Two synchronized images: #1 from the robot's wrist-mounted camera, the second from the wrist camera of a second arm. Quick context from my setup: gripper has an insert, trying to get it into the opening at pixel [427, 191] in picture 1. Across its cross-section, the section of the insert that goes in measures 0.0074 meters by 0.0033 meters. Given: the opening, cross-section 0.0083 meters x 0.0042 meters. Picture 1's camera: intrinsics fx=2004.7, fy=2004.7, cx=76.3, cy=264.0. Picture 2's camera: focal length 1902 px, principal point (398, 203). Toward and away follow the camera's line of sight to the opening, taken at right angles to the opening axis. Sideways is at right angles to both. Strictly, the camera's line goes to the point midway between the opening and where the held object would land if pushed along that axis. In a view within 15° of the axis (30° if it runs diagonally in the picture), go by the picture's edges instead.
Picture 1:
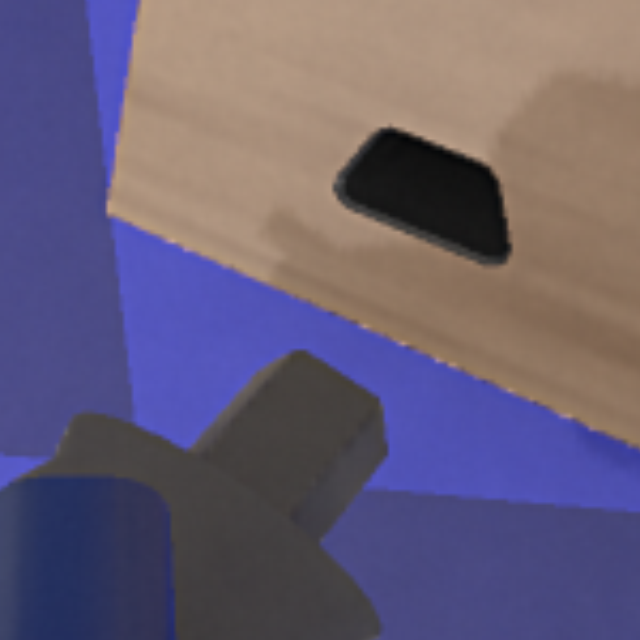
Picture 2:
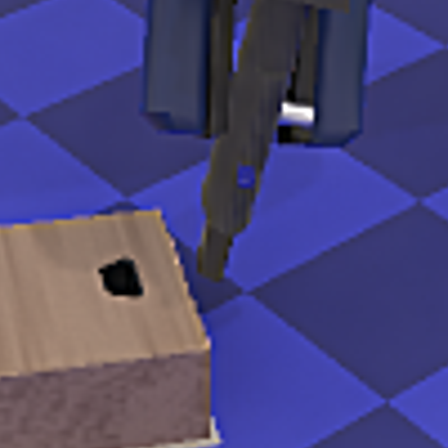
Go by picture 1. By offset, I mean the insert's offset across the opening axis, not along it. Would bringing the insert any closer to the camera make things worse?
No
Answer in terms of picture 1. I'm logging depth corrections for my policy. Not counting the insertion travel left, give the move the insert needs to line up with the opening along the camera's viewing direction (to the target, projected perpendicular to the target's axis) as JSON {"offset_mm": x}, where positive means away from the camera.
{"offset_mm": -10}
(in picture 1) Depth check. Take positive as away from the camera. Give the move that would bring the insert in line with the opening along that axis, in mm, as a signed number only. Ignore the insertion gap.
-10
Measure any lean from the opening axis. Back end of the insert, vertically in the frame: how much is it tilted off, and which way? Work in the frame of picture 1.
7°, down
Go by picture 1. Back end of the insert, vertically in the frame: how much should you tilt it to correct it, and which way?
7°, up
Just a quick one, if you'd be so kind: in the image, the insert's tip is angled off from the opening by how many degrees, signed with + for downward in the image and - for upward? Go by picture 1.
-7°
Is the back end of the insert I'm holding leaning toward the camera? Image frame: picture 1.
No.
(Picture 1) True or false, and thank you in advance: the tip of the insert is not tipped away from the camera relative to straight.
True
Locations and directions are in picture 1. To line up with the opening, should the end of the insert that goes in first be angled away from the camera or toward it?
away
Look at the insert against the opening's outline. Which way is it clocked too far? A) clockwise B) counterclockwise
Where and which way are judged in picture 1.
A
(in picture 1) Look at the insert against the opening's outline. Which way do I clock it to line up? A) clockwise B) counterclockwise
B
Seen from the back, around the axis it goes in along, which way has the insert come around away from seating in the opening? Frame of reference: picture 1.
Clockwise
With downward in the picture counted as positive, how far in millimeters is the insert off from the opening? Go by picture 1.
+4 mm
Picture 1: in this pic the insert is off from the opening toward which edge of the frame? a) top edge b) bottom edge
b
